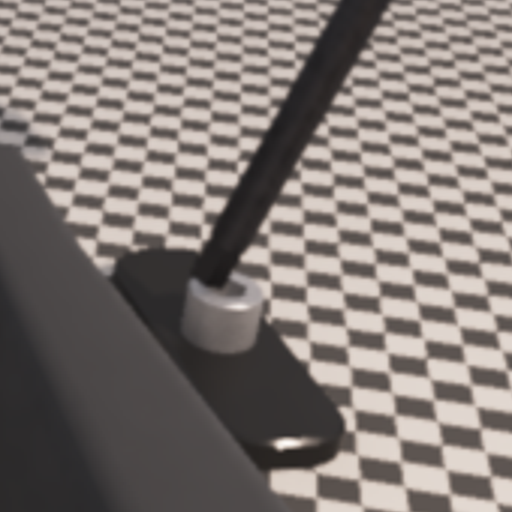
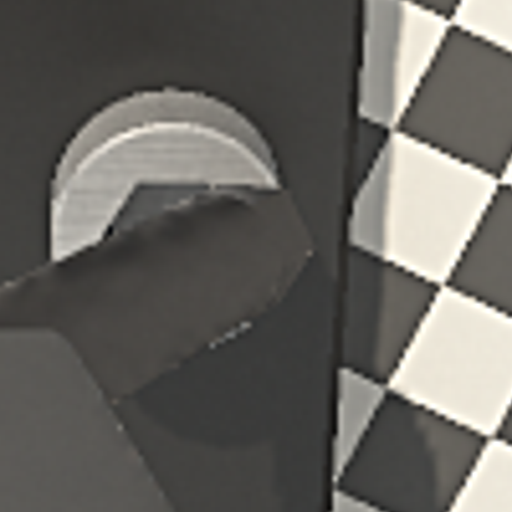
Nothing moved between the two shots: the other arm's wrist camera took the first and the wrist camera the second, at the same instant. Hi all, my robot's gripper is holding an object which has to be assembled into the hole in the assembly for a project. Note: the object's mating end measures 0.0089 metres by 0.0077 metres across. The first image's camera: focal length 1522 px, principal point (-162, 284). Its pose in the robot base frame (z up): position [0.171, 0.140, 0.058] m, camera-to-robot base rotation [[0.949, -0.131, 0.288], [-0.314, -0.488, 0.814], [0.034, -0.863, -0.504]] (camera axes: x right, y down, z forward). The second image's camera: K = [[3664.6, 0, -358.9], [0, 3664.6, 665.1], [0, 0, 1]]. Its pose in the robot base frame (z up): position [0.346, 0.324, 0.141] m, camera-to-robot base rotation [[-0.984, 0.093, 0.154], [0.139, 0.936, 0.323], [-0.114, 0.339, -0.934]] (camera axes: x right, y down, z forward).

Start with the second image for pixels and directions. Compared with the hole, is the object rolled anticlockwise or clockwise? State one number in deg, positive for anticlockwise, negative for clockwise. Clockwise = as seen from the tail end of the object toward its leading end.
0.0

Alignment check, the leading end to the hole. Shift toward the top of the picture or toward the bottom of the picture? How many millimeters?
1 mm down

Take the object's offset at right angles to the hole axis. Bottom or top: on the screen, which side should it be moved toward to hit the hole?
bottom

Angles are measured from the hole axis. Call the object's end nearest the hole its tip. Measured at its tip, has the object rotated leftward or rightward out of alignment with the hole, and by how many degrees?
Rightward, 16.9°

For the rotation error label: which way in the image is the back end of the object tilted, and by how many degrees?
Left, 16.9°

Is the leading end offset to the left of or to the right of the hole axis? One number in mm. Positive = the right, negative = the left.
5

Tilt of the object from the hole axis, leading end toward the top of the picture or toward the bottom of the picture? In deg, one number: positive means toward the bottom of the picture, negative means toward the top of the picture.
4.6

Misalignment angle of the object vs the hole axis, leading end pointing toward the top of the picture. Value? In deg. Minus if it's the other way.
-4.6

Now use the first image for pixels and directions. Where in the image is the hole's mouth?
(226, 288)

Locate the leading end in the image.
(206, 279)

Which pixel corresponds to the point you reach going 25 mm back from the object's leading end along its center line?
(261, 183)

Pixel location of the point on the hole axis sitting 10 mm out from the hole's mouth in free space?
(234, 248)

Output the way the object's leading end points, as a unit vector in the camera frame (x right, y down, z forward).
[-0.33, 0.80, 0.50]

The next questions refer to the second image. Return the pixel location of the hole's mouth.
(169, 240)

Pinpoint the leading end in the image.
(252, 242)

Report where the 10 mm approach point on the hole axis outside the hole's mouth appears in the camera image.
(172, 276)

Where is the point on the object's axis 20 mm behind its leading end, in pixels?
(171, 285)

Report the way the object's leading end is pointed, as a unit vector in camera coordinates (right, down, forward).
[0.40, -0.24, 0.89]

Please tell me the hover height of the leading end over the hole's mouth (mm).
3

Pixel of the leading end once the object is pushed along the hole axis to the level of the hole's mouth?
(250, 232)

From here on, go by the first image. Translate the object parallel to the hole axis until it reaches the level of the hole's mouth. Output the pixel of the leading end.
(204, 291)
